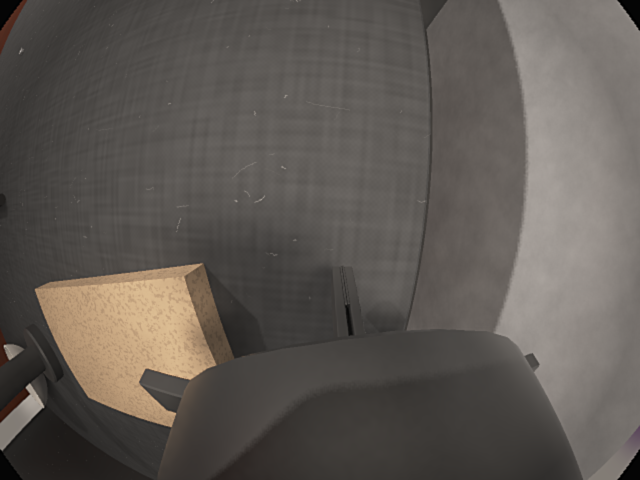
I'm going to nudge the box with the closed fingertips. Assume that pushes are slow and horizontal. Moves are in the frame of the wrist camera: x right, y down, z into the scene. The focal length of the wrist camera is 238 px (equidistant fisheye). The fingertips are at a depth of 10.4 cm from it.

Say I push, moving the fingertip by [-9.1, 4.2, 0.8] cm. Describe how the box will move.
It slides along with almost no turn.

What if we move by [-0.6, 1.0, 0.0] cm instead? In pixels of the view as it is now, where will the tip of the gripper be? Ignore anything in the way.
[328, 301]

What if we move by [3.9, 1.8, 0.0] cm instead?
[420, 313]

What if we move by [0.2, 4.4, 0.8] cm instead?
[341, 359]
